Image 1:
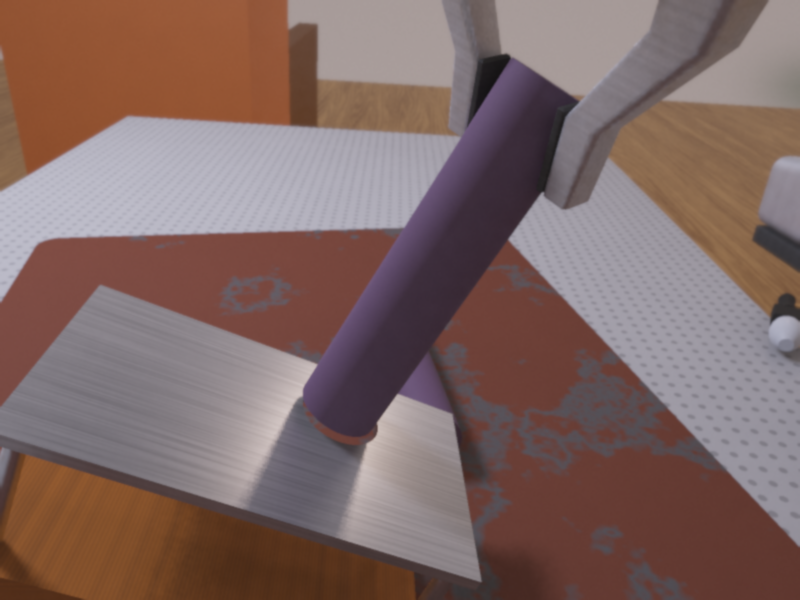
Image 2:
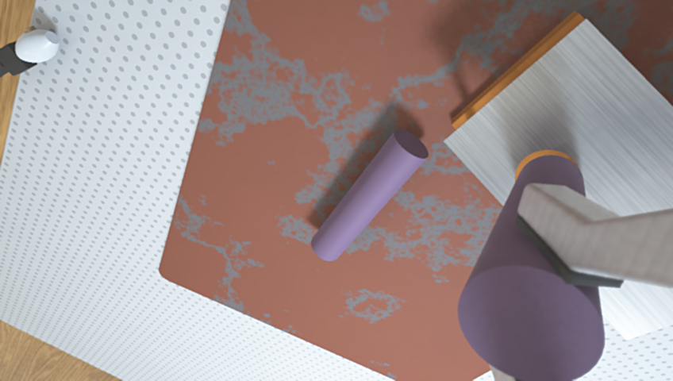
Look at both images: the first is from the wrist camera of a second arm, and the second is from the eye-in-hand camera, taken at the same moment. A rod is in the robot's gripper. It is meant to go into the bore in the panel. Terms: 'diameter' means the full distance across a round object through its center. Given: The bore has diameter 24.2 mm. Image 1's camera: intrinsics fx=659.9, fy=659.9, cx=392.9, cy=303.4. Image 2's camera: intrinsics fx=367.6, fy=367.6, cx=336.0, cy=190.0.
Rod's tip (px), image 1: (338, 406)
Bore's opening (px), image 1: (341, 415)
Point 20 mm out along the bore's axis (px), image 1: (368, 363)
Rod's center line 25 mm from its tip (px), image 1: (381, 343)
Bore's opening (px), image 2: (546, 177)
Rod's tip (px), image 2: (549, 183)
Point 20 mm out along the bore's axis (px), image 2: (547, 193)
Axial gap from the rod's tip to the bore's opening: 2.6 mm
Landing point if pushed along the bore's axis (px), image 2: (549, 181)
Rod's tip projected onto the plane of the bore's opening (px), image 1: (335, 412)
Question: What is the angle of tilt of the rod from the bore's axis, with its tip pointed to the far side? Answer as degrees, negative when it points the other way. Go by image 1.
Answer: -1
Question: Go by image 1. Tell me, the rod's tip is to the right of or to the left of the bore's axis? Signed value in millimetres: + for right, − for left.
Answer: -1.8
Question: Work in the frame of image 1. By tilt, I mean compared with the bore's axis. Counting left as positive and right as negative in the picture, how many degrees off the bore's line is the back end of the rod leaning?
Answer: -5°
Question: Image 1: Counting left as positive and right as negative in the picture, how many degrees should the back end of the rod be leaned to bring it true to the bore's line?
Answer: 5°
